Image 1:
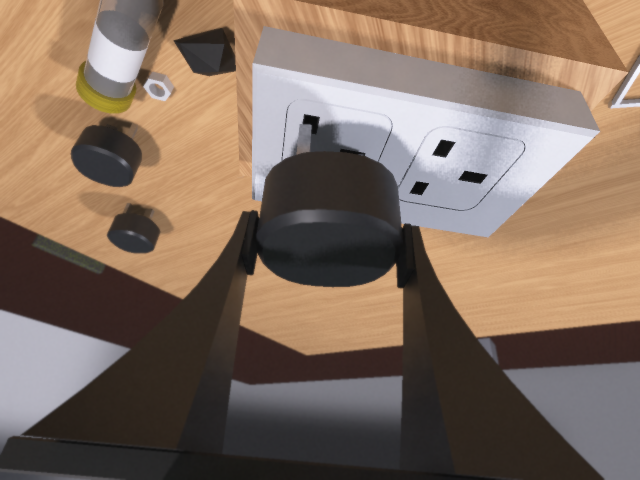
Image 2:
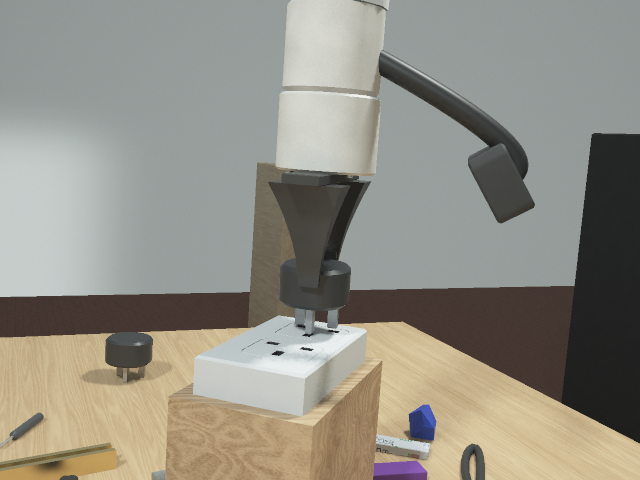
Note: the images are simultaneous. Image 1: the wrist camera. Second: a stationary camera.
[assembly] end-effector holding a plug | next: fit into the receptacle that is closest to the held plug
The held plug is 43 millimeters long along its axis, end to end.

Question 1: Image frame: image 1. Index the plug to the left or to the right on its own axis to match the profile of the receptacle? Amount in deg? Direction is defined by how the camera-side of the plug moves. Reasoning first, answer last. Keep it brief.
Across its tip, its midline runs from (299, 154) to (362, 157)
Matched to the receptacle, that would run from (300, 151) to (361, 160)
So it's rolled about 7° to the left
=> Right, 7 deg

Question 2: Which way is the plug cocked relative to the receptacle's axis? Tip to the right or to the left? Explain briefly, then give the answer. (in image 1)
Tip at (331, 155)
30 mm back along its center line: (329, 223)
If it were straight, that would be at (325, 222)
The difference has a component of 3.3 px to the right
At about 3.1 px/mm, that's 3.3 / 3.1 = 1.1 mm
Its rear end leans asin(1.1 / 30) = 2° that way, so its tip points to the left
=> Left
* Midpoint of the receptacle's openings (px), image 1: (331, 152)
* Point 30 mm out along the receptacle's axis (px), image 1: (326, 218)
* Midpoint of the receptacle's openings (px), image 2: (312, 332)
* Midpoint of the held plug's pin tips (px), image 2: (312, 329)
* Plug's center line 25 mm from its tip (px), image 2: (314, 291)
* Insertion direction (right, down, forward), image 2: [-0.07, 0.99, 0.13]
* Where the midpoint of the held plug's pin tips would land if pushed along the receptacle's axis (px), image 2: (312, 332)
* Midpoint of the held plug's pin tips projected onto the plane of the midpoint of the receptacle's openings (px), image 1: (331, 152)
